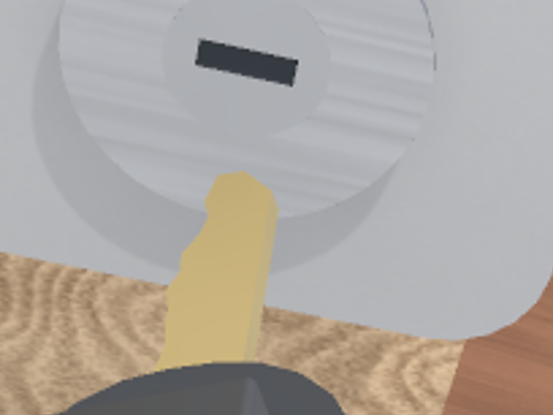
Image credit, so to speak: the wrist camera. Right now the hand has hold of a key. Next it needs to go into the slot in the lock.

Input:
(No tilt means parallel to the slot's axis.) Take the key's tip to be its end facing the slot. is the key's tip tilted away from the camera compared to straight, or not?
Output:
no
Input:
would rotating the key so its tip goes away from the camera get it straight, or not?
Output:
yes
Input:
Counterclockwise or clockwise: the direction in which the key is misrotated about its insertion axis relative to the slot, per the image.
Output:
counterclockwise
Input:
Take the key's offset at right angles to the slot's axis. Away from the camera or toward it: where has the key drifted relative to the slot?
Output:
Away from it
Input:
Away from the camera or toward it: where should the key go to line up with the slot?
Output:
Toward it
